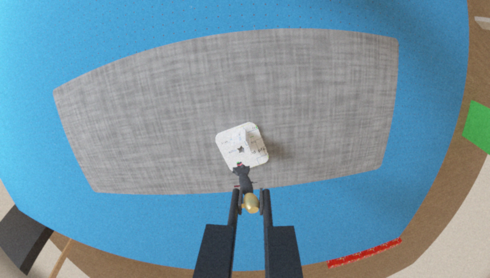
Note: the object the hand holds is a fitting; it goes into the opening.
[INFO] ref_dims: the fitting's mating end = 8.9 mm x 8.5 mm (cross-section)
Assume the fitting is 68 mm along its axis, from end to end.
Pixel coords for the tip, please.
x=239, y=163
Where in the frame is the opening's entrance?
x=241, y=149
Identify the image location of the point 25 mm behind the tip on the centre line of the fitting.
x=243, y=177
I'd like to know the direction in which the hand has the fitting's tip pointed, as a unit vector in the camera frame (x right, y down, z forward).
[-0.18, -0.36, 0.91]
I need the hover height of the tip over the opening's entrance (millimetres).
28.2
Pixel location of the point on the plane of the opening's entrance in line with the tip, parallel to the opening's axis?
x=239, y=149
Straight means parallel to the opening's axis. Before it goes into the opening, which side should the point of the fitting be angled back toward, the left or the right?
It should be angled back toward the right.
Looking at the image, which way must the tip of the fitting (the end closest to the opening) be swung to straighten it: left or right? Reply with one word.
right
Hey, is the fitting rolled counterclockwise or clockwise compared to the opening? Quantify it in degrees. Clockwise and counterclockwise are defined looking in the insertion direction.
Can't tell exactly from this view: probably between 49 deg clockwise and 15 deg clockwise. A closer look or another angle would help.
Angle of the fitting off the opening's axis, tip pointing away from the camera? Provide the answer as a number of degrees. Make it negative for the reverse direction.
4
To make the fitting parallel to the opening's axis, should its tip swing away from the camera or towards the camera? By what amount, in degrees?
4 deg towards
